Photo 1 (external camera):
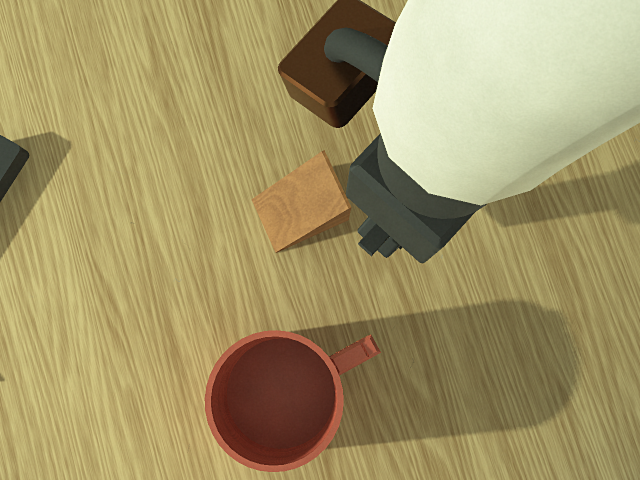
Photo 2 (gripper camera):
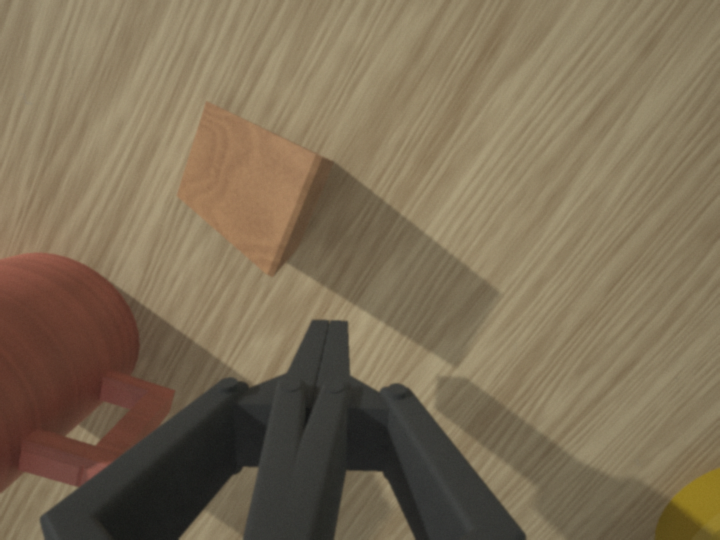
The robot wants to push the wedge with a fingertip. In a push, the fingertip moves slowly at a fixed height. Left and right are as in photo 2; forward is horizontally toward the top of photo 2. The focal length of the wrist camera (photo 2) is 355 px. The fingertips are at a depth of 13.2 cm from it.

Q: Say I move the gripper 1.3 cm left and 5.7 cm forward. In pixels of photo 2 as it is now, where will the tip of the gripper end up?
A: (284, 185)

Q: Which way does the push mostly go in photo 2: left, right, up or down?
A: up

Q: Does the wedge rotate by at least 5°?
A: Yes
